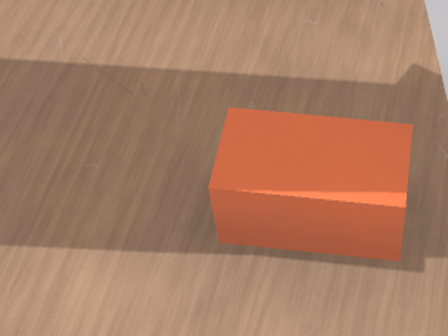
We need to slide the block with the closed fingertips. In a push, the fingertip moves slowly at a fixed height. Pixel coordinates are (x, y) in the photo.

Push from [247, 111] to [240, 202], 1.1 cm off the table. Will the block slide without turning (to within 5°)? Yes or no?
No

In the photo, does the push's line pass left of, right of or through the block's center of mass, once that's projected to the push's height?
Left of it

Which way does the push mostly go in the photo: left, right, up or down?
down
